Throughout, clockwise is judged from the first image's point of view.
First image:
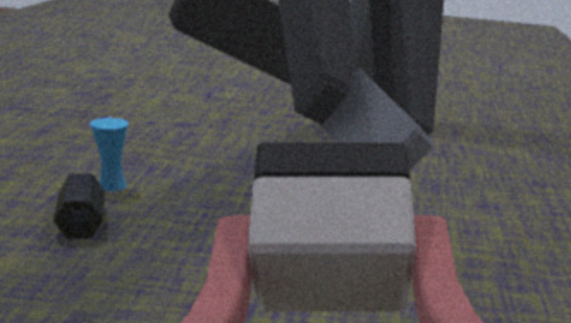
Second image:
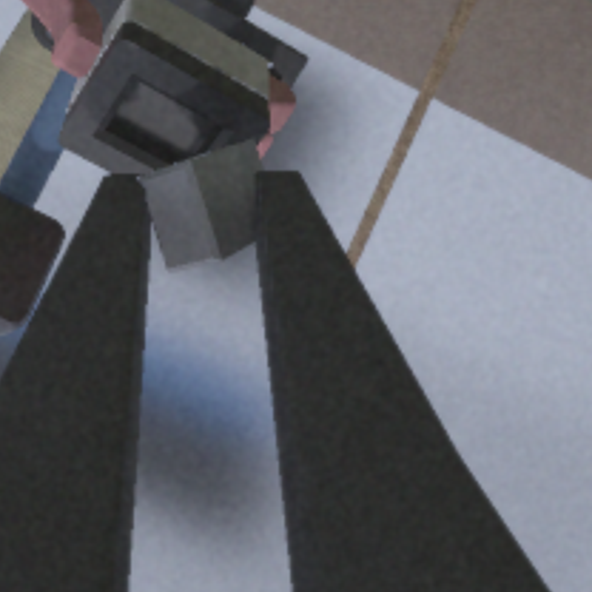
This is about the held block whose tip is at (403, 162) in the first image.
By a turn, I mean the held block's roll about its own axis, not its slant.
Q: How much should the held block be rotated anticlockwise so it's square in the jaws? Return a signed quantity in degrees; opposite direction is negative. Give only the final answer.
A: +18
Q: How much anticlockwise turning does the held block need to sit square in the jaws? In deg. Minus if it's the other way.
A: +18
